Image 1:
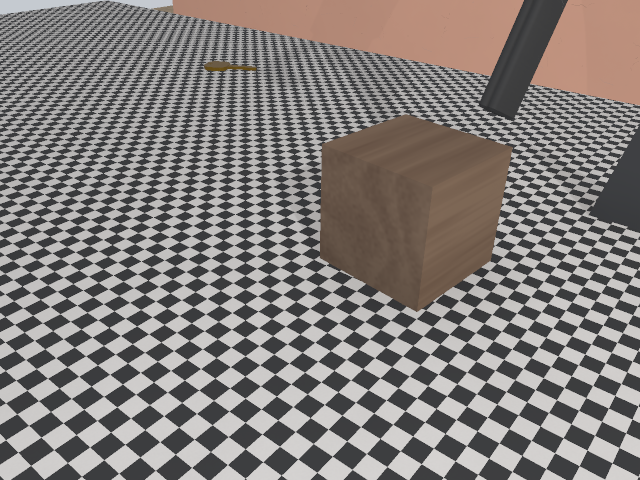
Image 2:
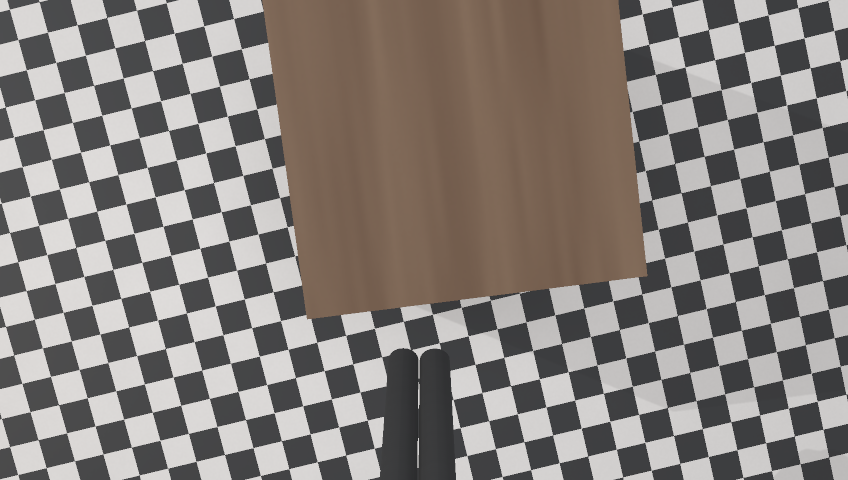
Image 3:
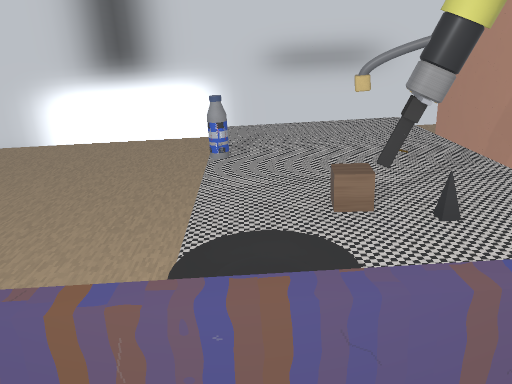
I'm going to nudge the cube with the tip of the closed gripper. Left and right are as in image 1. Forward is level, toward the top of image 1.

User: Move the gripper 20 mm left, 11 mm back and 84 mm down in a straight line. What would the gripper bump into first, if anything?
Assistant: The cube
